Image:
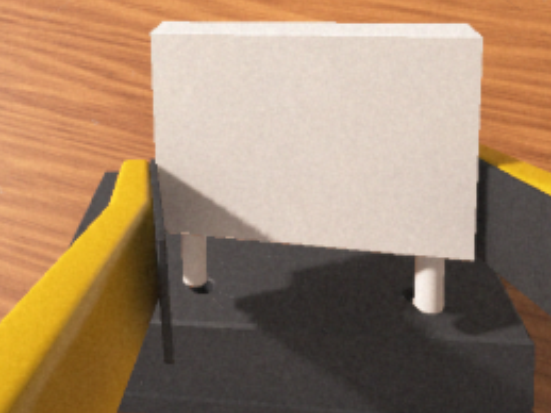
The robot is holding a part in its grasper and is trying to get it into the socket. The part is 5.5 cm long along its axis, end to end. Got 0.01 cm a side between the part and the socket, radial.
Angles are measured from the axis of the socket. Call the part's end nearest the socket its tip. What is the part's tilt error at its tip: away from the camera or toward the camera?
The tip is off by 4° toward the camera.
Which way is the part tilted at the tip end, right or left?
Left
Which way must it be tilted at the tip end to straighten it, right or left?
right
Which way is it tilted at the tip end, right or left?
left
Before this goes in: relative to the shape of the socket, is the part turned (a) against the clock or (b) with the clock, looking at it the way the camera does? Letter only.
b
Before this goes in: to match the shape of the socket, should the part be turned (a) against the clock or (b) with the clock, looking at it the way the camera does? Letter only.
a
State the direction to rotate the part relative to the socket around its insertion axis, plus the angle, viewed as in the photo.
counterclockwise, 3°
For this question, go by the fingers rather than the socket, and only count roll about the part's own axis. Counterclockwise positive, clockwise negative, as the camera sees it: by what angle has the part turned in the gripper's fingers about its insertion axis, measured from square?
-15°
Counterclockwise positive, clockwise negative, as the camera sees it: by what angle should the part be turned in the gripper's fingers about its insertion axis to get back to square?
15°
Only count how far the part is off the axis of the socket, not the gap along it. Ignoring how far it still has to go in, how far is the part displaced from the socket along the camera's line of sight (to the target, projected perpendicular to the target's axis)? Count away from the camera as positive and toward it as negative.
-10.8 mm
